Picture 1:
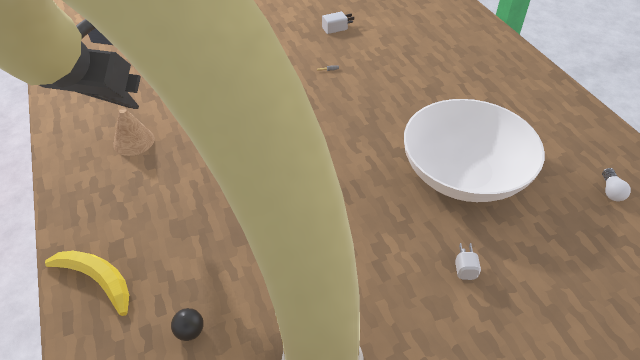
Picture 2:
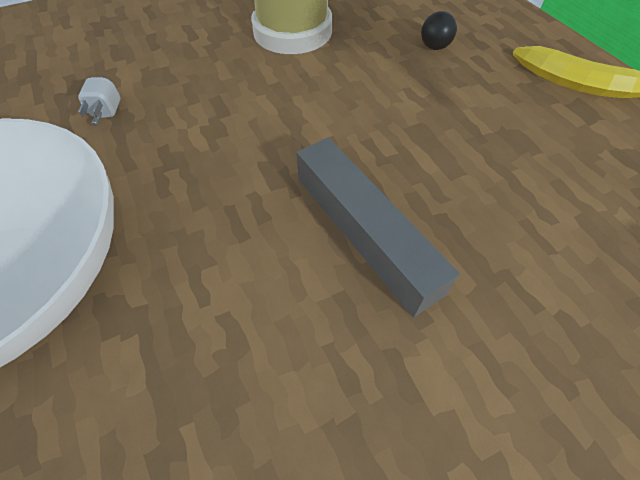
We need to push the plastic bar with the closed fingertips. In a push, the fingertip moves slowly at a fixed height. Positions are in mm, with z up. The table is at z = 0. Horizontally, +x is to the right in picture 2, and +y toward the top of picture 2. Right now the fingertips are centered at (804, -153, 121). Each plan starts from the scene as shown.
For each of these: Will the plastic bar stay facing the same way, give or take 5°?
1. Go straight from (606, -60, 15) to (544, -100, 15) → No
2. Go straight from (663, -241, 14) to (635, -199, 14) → Yes
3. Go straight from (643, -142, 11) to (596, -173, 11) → No
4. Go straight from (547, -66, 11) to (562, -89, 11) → Yes
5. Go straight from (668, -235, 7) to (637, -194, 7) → Yes
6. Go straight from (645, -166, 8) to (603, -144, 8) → No
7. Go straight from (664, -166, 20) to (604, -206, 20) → No
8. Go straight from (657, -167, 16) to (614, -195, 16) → No
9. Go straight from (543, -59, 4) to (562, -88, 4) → Yes
